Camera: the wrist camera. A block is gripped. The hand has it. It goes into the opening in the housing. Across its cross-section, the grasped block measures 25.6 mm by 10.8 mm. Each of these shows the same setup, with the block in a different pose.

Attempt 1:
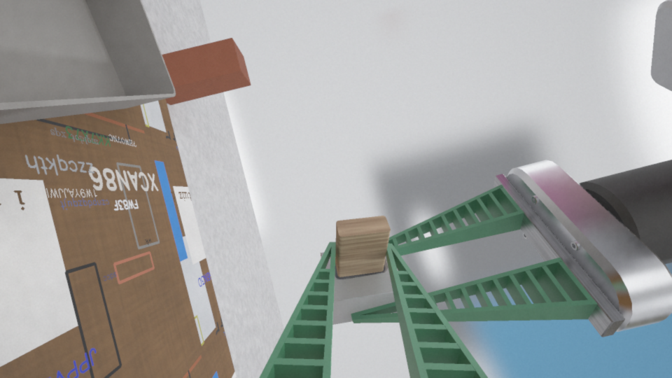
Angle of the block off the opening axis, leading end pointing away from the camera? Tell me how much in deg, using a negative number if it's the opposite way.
-1
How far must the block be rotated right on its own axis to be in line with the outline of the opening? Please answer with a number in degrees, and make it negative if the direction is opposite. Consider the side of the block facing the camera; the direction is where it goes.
-2
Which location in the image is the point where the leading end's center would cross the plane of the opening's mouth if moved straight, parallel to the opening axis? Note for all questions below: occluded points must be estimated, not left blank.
(359, 267)

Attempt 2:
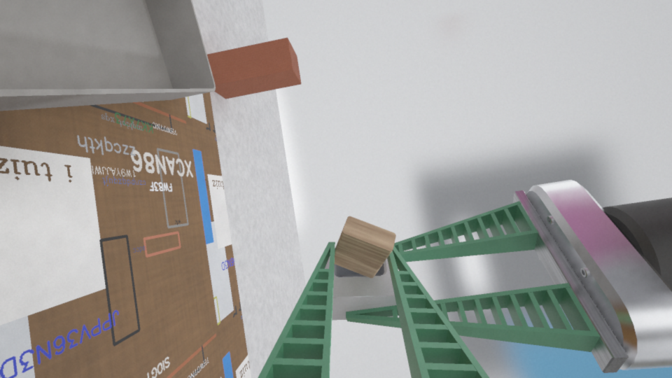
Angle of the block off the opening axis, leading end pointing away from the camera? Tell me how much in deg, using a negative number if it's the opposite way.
12
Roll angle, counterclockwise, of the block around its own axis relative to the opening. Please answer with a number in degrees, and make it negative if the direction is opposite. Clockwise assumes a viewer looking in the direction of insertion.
-16
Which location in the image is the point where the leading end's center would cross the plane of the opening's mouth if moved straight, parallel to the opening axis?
(354, 267)
